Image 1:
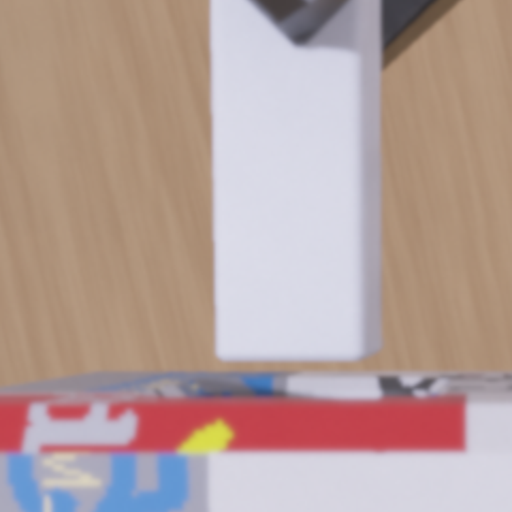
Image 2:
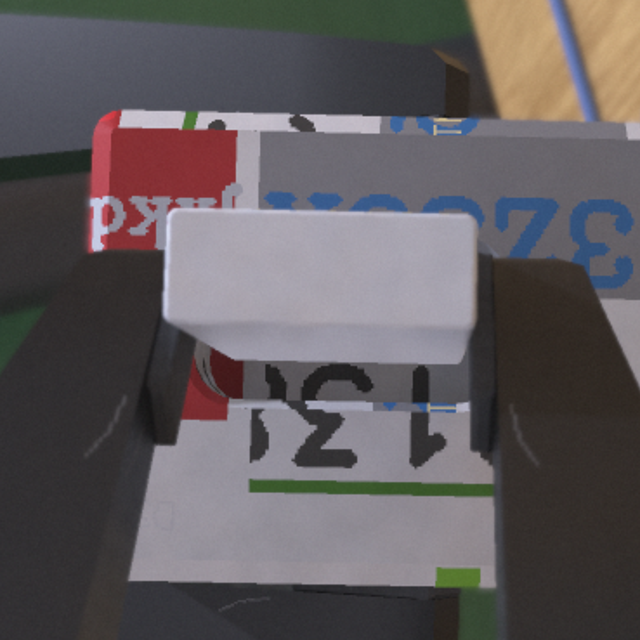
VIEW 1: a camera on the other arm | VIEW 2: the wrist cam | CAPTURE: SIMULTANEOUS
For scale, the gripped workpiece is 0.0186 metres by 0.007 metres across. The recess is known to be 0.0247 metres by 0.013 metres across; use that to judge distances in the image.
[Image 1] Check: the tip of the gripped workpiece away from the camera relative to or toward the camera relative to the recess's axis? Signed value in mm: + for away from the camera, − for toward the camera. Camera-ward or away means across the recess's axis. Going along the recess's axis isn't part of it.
0.0
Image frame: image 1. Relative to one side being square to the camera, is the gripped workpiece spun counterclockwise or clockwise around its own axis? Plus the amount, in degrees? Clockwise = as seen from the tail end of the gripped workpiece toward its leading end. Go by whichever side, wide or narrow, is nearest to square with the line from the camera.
Clockwise, 5 degrees
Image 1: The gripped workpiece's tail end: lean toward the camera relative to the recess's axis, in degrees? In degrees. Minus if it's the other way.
0
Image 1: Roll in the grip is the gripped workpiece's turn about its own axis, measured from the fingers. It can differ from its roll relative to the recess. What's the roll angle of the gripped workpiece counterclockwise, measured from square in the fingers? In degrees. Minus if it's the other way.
0
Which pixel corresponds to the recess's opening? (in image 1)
(307, 386)
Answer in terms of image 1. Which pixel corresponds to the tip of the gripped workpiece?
(306, 355)
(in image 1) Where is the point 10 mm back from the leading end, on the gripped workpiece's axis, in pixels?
(304, 157)
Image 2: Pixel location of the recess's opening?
(347, 320)
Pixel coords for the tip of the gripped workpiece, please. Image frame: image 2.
(346, 318)
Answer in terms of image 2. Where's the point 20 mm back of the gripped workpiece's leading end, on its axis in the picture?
(331, 289)
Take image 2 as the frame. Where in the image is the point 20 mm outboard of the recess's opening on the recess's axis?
(333, 292)
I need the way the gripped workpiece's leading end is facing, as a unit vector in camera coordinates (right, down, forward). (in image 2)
[-0.02, 0.10, 1.00]
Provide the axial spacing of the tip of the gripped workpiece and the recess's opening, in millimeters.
1.6 mm
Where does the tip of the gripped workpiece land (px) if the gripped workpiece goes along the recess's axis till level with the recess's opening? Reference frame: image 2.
(347, 320)
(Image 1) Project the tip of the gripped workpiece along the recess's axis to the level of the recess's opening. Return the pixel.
(307, 386)
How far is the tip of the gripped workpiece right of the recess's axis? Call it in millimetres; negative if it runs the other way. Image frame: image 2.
0.0
